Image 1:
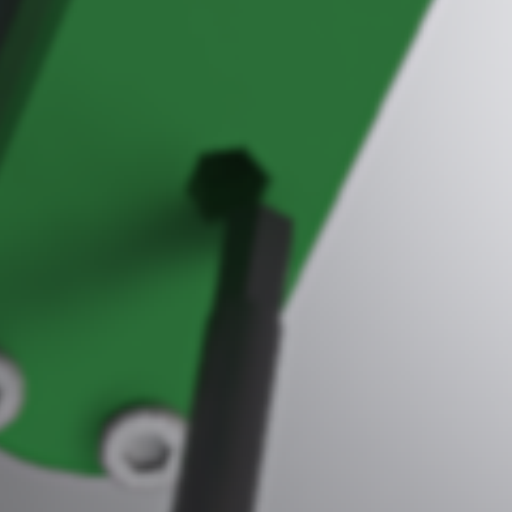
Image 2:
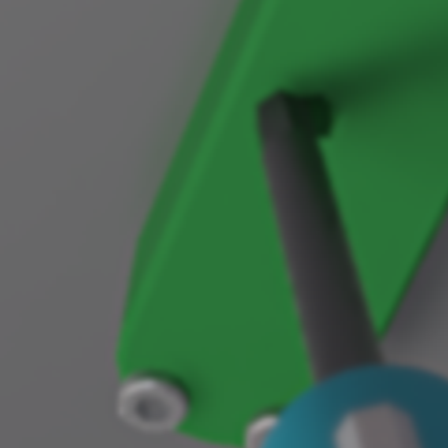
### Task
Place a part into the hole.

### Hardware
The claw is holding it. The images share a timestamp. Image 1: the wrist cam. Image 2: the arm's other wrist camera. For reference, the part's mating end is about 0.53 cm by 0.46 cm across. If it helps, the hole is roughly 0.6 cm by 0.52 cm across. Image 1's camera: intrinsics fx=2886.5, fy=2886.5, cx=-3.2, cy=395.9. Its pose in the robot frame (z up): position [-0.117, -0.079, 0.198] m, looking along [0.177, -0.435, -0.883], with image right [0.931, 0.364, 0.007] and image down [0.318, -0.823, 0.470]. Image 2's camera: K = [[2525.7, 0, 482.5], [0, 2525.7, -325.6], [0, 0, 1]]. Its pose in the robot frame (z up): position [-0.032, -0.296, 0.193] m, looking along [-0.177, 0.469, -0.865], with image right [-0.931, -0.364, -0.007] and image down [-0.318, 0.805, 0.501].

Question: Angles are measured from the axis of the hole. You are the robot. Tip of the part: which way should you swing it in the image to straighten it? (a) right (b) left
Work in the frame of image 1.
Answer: b
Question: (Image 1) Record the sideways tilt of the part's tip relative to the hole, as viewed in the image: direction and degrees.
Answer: Right, 14.2°
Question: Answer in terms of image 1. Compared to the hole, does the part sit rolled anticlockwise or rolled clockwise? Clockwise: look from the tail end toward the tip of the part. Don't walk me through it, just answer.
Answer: anticlockwise
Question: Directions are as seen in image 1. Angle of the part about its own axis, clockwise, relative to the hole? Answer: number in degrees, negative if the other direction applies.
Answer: -21.4
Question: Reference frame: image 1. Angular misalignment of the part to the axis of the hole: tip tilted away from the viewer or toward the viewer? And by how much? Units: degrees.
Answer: toward, 15.4°
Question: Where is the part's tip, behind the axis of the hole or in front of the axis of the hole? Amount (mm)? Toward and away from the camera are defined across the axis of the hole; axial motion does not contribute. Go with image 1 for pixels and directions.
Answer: behind, 2.8 mm
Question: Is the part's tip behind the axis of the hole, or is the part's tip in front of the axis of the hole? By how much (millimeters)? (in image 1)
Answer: behind, 2.8 mm
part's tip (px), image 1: (261, 227)
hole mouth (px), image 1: (226, 184)
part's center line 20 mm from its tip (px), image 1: (225, 434)
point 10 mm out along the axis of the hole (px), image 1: (238, 245)
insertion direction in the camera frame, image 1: [-0.01, -0.47, 0.88]
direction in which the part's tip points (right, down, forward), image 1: [0.18, -0.71, 0.68]
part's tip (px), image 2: (280, 114)
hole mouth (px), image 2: (309, 119)
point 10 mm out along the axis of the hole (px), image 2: (301, 193)
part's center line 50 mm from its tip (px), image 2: (350, 375)
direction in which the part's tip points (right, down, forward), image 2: [-0.18, -0.20, 0.96]
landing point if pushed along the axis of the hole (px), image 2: (282, 99)
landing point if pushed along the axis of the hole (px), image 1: (258, 214)
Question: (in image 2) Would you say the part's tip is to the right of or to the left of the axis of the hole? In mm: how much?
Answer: left, 2.6 mm
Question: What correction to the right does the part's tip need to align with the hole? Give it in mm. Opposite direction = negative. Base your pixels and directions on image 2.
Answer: 2.6
